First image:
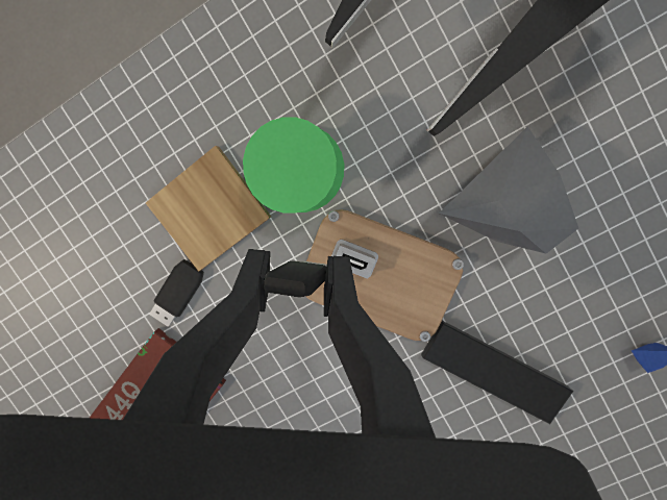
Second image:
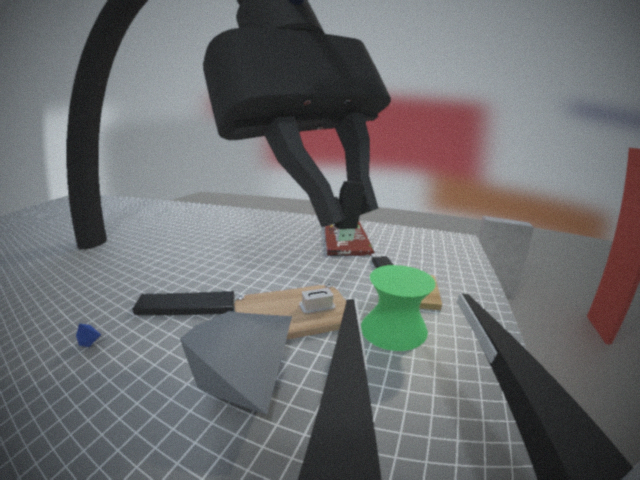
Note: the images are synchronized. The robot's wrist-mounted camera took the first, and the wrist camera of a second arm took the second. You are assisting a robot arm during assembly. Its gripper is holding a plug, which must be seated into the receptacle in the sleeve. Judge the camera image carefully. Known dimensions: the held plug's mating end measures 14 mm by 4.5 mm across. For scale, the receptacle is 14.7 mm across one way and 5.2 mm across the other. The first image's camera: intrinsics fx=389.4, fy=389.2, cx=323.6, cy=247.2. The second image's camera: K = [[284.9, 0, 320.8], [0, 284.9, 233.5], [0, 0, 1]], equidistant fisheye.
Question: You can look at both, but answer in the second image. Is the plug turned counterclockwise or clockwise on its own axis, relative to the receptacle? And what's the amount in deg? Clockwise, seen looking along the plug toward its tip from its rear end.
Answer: Counterclockwise, 15 deg

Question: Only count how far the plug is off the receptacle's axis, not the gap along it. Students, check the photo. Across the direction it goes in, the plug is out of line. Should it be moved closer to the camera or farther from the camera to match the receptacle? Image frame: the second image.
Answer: Closer

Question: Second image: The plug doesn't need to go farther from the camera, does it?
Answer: No, it doesn't.

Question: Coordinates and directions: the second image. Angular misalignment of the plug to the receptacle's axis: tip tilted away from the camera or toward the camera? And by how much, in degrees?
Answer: Toward, 3 deg

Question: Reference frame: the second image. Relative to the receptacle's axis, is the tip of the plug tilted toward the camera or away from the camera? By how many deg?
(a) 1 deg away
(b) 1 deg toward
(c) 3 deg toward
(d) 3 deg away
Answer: c

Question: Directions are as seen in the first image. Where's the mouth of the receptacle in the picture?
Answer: [354, 262]

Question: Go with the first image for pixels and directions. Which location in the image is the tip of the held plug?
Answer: [312, 267]

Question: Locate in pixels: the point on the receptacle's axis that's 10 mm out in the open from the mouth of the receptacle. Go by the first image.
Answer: [353, 266]

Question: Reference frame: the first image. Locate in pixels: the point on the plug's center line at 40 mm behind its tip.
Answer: [285, 286]

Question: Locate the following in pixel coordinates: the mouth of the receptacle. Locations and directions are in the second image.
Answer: [317, 293]

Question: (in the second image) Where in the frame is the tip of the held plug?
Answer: [343, 239]

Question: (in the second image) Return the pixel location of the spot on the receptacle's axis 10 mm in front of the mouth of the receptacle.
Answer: [317, 281]

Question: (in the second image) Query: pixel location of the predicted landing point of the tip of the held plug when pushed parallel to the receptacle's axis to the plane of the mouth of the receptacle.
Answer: [341, 288]

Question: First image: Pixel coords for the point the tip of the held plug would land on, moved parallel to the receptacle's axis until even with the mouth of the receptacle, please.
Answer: [319, 251]

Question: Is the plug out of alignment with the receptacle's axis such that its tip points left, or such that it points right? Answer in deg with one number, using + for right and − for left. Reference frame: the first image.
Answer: +7
